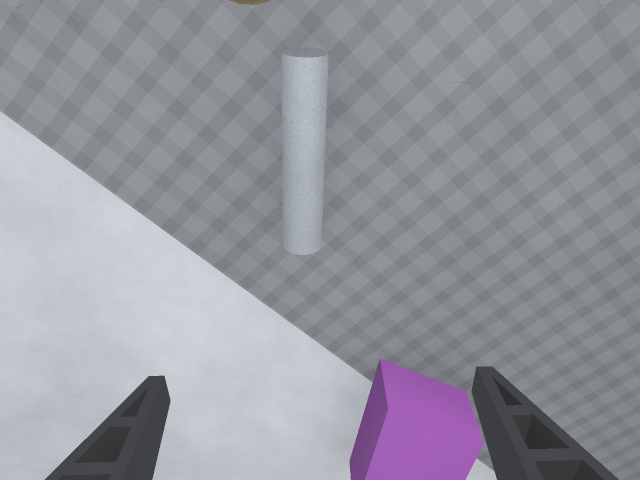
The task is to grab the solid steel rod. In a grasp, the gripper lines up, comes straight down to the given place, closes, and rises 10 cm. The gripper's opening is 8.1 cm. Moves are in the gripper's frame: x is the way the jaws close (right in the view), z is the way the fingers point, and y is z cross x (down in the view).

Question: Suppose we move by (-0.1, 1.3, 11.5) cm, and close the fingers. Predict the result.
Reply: It's held firmly, and lifts cleanly.

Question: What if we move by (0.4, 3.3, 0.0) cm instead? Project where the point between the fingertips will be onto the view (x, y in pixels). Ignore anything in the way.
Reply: (334, 460)

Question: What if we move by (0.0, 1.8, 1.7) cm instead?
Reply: (320, 381)

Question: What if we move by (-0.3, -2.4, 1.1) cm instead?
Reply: (308, 285)

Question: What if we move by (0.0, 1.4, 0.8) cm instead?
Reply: (321, 396)
